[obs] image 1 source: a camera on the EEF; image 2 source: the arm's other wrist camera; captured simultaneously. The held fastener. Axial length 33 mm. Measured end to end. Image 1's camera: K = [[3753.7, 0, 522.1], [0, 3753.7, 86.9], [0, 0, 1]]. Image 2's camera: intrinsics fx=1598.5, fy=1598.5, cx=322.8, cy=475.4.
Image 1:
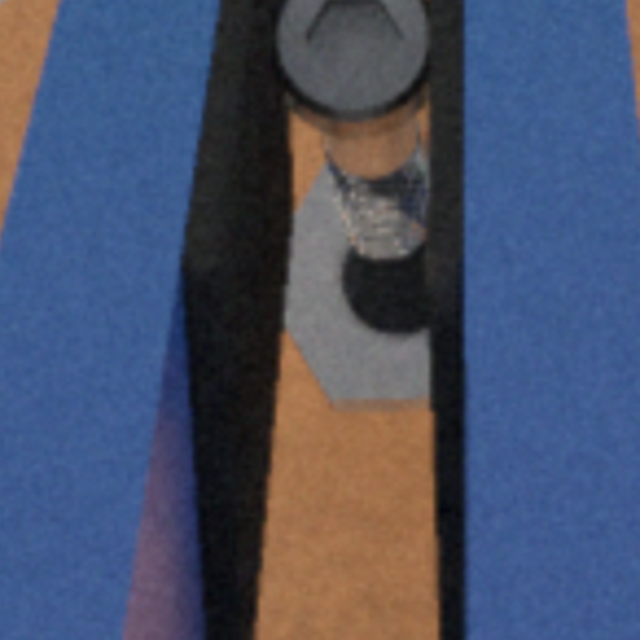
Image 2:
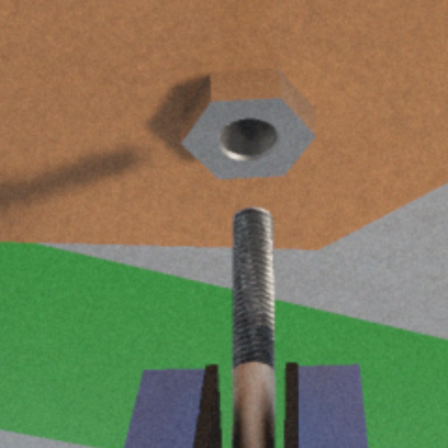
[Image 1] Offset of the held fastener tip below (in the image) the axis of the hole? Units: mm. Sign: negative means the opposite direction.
-1.0
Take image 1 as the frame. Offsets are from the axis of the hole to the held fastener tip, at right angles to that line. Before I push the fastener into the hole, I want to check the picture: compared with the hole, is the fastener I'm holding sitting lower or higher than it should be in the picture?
higher
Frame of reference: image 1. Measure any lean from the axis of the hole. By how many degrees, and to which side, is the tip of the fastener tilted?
2.3° to the left
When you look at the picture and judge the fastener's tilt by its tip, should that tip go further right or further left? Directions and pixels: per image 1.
The tip should go further right.
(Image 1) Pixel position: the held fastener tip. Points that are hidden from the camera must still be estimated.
(385, 217)
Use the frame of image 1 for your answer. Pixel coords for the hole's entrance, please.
(399, 276)
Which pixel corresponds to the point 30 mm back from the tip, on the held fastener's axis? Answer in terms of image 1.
(356, 56)
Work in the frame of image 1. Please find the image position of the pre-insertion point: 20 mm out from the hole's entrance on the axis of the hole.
(364, 189)
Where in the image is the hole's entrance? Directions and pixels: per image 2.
(248, 140)
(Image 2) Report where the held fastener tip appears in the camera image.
(252, 218)
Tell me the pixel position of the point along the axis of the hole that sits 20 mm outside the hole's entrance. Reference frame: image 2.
(258, 307)
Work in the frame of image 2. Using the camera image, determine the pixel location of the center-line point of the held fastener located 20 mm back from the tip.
(253, 395)
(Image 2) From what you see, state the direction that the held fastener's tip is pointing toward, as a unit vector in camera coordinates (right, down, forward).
[-0.03, -0.88, 0.48]
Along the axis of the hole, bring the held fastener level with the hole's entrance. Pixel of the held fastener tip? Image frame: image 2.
(248, 146)
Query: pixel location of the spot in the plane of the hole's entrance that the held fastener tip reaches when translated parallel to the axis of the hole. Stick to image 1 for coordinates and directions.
(399, 254)
